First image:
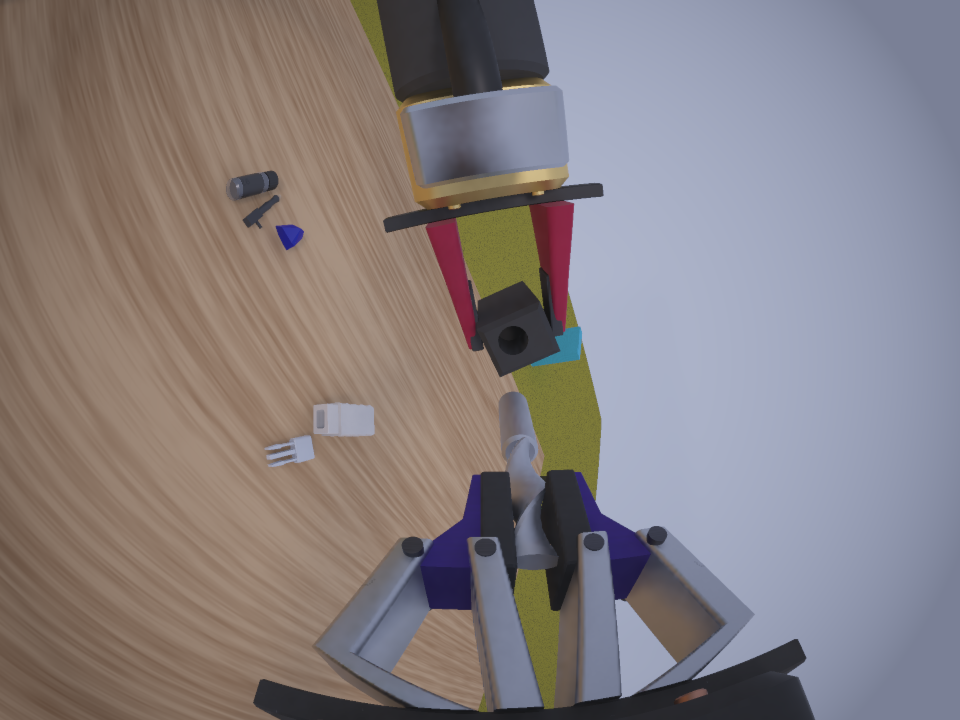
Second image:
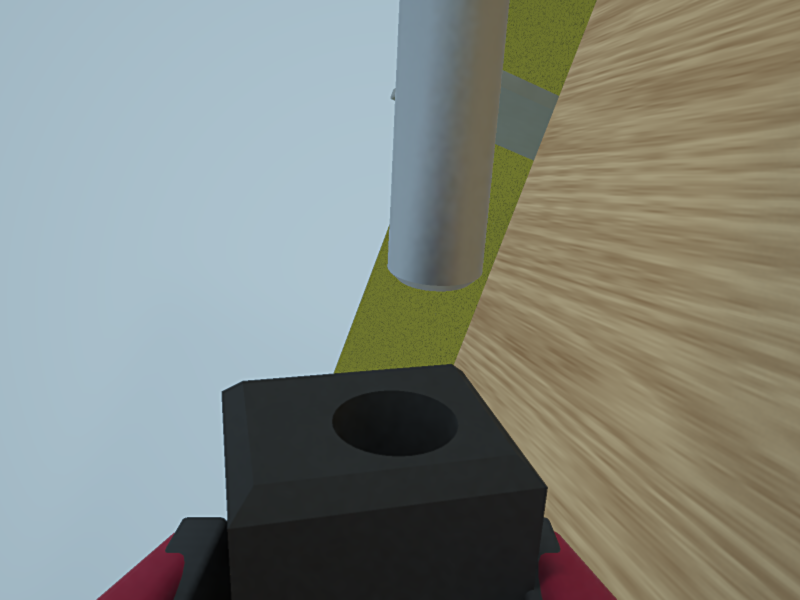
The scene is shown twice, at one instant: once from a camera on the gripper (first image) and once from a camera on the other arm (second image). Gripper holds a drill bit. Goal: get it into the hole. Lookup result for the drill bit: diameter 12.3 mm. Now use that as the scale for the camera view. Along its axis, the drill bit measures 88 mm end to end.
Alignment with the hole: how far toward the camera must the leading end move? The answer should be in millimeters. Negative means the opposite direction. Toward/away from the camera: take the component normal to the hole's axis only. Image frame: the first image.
25.2
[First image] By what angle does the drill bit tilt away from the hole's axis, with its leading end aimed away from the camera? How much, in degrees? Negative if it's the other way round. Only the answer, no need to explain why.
2
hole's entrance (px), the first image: (513, 340)
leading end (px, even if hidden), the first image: (512, 403)
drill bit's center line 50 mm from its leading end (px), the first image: (522, 470)
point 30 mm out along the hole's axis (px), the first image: (520, 365)
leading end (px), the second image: (434, 277)
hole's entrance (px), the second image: (395, 420)
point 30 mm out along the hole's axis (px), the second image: (408, 113)
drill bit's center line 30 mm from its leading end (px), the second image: (451, 31)
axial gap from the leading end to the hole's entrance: 6.6 mm
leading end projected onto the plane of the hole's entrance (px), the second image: (431, 323)
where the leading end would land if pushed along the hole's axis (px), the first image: (511, 397)
